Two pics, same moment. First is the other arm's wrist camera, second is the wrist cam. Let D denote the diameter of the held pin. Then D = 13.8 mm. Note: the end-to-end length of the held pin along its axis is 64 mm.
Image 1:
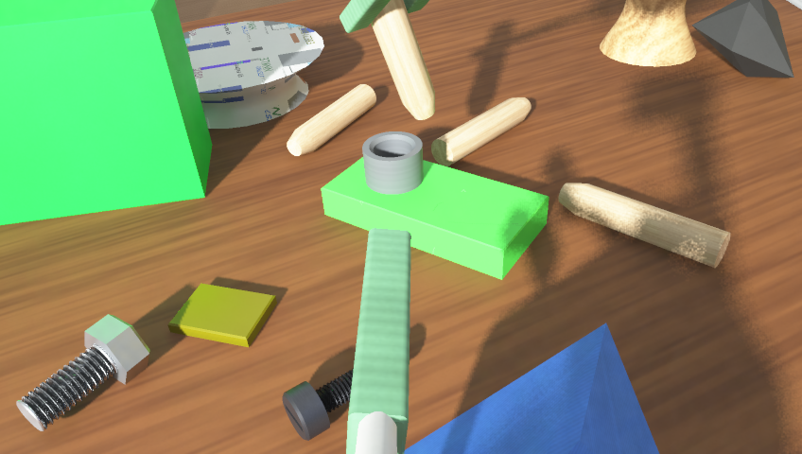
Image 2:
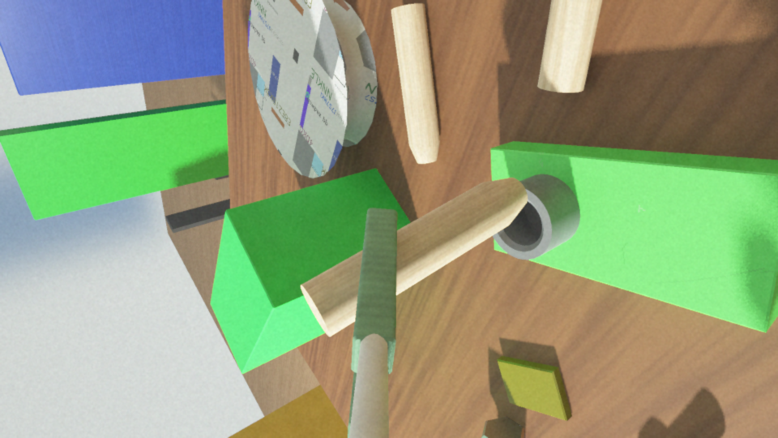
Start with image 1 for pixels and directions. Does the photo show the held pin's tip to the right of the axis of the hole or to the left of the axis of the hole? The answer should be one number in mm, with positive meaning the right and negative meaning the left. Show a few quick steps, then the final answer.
Leading end at (424, 113), hole at (392, 145)
Gap along the axis ≈ 9.7 mm
Pushed straight in, it lands at (425, 134)
Its miss has a component of 33.6 px to the right
Scale that way ≈ 2.44 px/mm
Offset = 33.6 / 2.44 = 13.8 mm
Answer: +13.8
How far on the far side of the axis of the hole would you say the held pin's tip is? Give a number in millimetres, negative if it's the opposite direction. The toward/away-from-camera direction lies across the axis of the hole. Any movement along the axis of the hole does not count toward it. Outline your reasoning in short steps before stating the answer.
Image 1: leading end at (424, 113), hole at (392, 145)
Image 2: leading end at (515, 191), hole at (517, 223)
Let g be the gap along the axis, d the offset away from image 1's camera, and s the offset to the right in image 1
s ≈ 13.8 mm
In image 1 it looks 12.0 mm out along the axis: 0.87 g + 0.49 d - 0.01 s = 12.0
In image 2 it looks -8.2 mm across the axis (down is positive): -1.0 d - 0.04 s = -8.2
Solving: g = 9.6 mm, d = 7.6 mm
Answer: +7.6
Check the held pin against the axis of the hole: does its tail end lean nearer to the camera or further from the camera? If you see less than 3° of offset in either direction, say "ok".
nearer
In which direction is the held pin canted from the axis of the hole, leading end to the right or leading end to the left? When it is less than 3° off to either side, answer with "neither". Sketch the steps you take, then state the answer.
Leading end at (424, 113)
30 mm back along its center line: (400, 48)
If it were straight, that would be at (422, 41)
The difference has a component of 21.9 px to the left
At about 2.65 px/mm, that's 21.9 / 2.65 = 8.3 mm
Its tail end leans asin(8.3 / 30) = 16° that way, so its leading end points to the right
Answer: right
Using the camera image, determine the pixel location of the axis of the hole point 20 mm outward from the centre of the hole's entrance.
(389, 100)
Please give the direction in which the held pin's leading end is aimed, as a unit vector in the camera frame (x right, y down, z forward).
[0.33, 0.70, 0.64]
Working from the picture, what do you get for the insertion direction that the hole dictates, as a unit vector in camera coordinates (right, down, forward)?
[0.05, 0.80, 0.59]
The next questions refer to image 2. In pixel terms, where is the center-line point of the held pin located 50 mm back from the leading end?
(365, 280)
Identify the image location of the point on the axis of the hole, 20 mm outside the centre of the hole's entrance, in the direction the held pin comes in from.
(474, 243)
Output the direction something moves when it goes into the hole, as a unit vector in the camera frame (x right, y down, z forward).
[0.78, -0.29, 0.56]
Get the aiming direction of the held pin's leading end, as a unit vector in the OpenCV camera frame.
[0.83, -0.46, 0.33]
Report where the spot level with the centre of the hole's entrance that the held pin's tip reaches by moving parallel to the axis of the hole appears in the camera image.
(536, 183)
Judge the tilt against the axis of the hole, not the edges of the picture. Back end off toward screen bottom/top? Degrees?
Toward screen bottom, 7°
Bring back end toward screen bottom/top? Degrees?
Toward screen top, 7°
